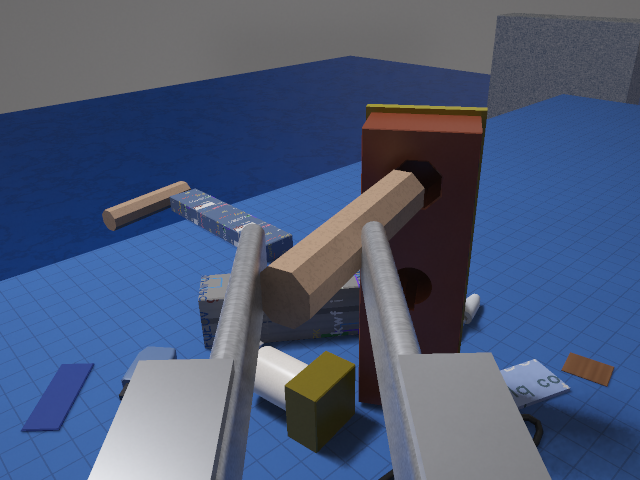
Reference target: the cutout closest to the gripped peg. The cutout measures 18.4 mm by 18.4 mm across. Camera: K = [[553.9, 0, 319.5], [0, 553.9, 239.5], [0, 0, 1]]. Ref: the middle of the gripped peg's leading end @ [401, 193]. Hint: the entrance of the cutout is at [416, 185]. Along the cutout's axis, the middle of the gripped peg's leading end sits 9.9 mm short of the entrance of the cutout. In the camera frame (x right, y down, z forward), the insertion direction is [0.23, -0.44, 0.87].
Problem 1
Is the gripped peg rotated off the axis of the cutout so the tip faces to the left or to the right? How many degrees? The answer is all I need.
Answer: right, 17°
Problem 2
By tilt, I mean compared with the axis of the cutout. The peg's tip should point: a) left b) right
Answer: a
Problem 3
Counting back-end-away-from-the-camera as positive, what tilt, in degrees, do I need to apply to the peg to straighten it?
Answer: -3 degrees
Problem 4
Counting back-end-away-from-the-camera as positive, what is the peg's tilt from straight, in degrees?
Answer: 3 degrees
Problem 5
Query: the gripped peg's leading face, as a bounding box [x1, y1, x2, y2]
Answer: [380, 170, 424, 215]
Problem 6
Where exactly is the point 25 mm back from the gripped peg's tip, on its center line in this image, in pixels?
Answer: [372, 219]
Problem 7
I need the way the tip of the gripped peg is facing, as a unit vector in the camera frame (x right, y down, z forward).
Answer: [0.50, -0.40, 0.77]
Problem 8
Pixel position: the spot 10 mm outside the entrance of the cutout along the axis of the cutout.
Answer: [413, 195]
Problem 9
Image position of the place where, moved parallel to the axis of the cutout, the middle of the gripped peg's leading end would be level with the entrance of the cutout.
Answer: [404, 183]
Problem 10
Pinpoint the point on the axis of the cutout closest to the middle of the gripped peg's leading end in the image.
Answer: [413, 194]
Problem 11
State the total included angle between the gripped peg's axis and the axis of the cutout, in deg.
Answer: 17°
